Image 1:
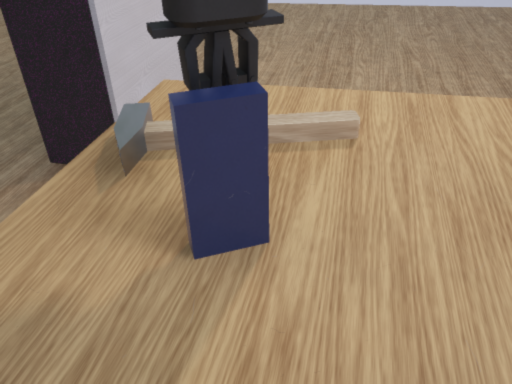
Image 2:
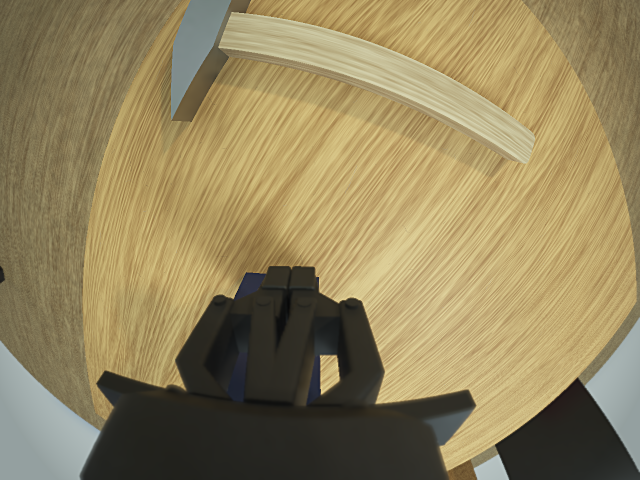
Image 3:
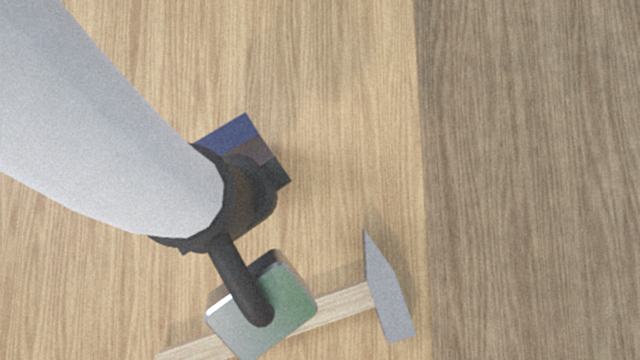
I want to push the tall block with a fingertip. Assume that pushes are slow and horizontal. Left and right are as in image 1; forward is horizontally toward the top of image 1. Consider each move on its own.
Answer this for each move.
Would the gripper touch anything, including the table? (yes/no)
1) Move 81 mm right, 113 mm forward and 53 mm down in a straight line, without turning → no
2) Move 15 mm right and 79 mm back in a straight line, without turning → yes
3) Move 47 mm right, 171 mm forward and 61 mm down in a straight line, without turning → no
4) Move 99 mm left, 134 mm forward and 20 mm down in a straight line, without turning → no
